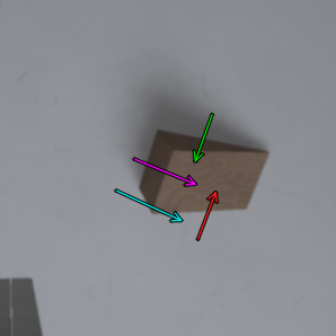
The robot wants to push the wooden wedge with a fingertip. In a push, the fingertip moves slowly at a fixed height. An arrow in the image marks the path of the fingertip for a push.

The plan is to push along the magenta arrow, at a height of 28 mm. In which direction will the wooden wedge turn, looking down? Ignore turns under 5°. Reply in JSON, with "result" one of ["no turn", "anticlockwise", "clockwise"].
{"result": "no turn"}
